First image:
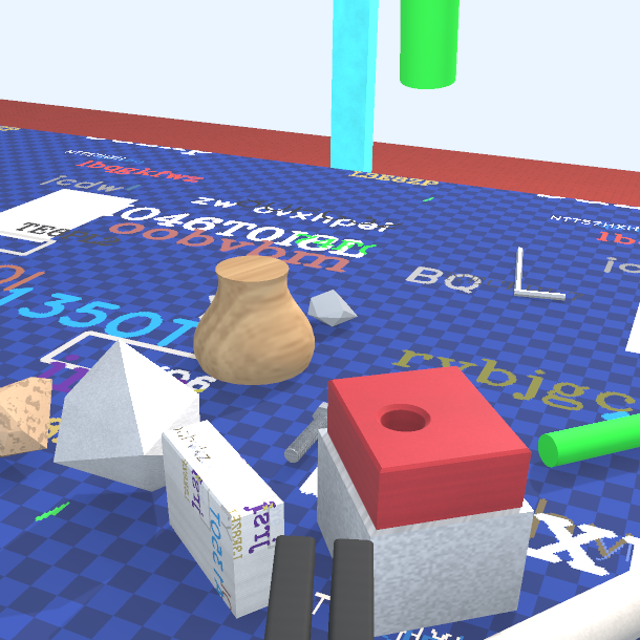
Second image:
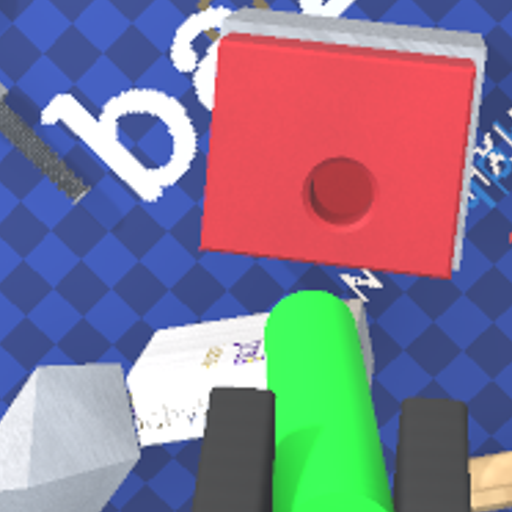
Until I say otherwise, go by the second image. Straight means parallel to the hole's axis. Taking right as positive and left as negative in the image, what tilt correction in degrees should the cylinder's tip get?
8°
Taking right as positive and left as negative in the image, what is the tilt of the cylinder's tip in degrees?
-8°
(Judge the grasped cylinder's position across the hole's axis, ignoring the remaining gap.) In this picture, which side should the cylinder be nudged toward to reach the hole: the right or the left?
It should be nudged toward the left.
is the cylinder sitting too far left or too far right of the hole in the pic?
too far right
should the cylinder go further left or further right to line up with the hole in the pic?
further left
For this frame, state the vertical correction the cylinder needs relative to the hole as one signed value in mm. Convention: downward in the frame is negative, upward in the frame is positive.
+0.7 mm
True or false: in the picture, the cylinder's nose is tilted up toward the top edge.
True
